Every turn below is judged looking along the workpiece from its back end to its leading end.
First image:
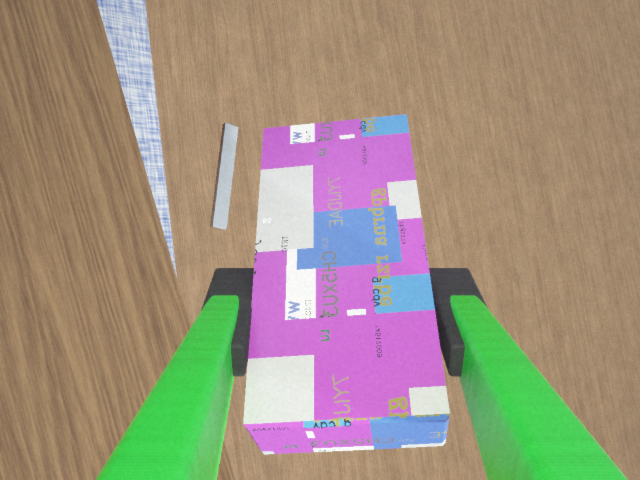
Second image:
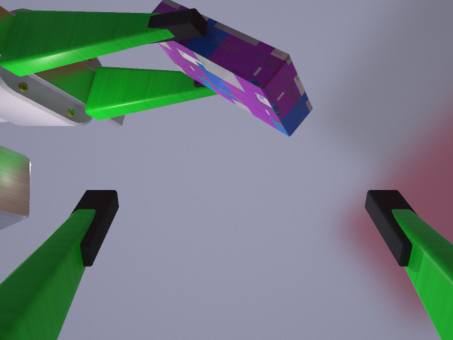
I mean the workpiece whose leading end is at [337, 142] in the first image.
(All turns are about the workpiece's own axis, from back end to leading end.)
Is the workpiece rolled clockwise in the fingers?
no
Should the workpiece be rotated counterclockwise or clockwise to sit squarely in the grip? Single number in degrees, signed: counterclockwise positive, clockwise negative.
-7
